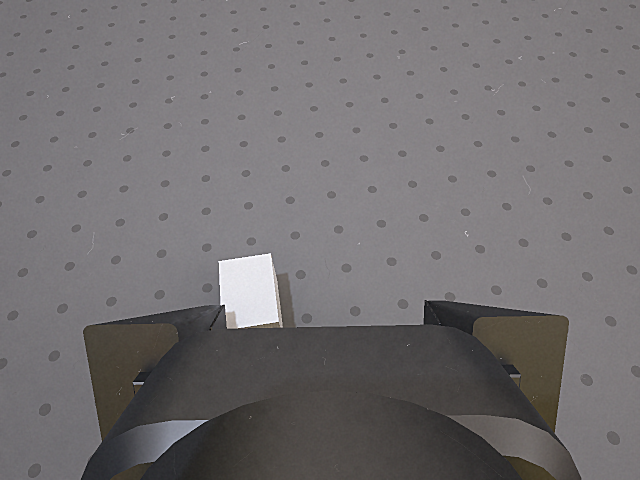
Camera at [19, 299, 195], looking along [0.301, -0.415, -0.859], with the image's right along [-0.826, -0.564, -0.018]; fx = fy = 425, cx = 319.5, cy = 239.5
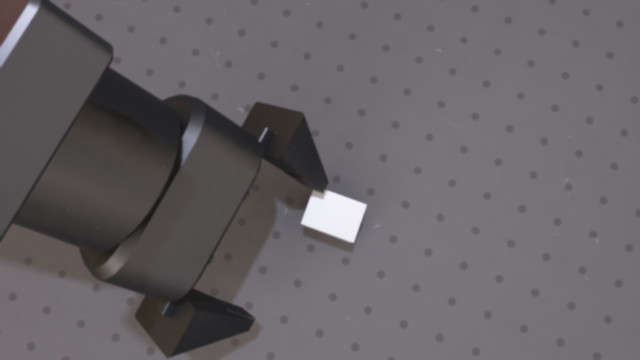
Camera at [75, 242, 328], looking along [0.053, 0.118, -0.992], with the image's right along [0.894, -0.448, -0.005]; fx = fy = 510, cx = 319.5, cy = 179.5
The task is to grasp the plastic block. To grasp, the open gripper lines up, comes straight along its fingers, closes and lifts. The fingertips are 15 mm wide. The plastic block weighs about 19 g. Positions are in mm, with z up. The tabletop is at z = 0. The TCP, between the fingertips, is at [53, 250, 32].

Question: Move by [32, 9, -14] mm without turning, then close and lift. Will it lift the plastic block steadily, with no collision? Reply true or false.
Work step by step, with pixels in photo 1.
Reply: Open fingertips: [164, 311] and [342, 307]
Their height above the table: 18 mm
Way in: clear.
The fingers overlap it by 16 mm from their tips.
Width at the pads: 25 mm
Once gripped, the pads press on it head-on.
Weight: about 19 g
Center of mass: [252, 302]
The pads can hold that.
Answer: true
